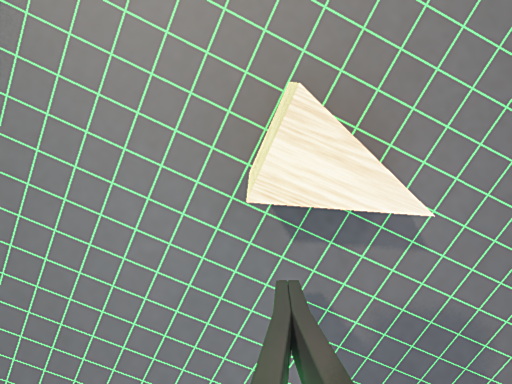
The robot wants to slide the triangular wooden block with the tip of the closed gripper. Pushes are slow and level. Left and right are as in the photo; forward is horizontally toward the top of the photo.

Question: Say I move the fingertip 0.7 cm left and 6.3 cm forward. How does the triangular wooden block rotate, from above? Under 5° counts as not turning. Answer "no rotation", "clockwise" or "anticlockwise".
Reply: clockwise

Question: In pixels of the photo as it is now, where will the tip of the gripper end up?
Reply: [273, 160]

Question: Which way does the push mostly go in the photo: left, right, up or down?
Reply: up

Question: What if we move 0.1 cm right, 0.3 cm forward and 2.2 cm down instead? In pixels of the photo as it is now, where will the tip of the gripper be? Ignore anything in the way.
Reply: [287, 269]

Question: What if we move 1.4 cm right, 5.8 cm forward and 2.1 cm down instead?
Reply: [319, 161]

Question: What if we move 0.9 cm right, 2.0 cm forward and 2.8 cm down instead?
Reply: [302, 232]

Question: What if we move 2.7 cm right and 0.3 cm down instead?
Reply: [345, 296]
